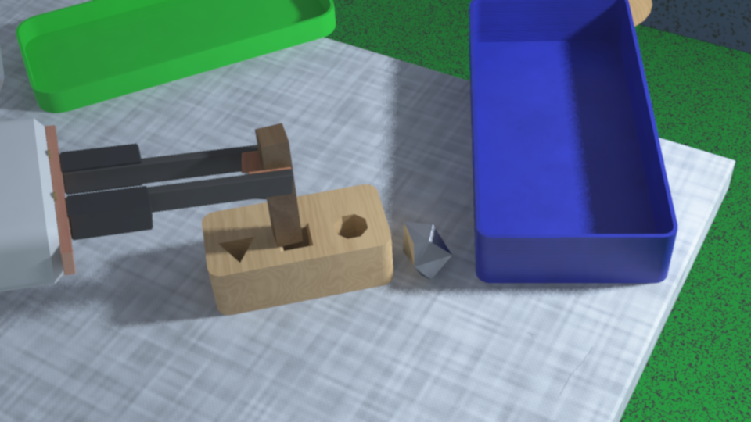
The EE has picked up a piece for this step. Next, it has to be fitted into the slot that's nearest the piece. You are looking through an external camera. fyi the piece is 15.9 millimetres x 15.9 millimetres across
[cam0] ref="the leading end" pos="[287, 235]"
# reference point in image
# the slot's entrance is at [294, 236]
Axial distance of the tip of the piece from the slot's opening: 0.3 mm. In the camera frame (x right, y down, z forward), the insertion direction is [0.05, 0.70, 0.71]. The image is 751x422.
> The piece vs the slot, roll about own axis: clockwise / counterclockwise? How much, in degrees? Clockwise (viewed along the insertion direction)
Counterclockwise, 5 deg
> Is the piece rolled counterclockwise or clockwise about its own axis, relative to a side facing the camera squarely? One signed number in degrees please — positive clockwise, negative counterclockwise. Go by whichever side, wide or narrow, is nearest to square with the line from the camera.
-7
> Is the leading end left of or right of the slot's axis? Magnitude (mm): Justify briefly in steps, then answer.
Leading end at [287, 235], slot at [294, 236]
Gap along the axis ≈ 0.3 mm
Pushed straight in, it lands at [287, 235]
Its miss has a component of 7.1 px left
Scale that way ≈ 1.64 px/mm
Offset = 7.1 / 1.64 = 4.3 mm
Answer: Left, 4.3 mm
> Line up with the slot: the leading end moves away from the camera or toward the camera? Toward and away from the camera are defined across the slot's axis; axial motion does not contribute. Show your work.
Leading end at [287, 235], slot at [294, 236]
Gap along the axis ≈ 0.3 mm
Pushed straight in, it lands at [287, 235]
Its miss has a component of 2.1 px away from the camera
Scale that way ≈ 1.18 px/mm
Offset = 2.1 / 1.18 = 1.8 mm
Answer: Toward
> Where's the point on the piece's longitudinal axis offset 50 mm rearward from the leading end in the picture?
[278, 177]
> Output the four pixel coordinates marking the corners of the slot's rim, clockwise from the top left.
[279, 229], [305, 224], [310, 244], [283, 249]
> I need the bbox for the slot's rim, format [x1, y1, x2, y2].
[279, 224, 310, 249]
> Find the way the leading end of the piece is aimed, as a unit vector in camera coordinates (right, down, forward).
[0.04, 0.69, 0.73]
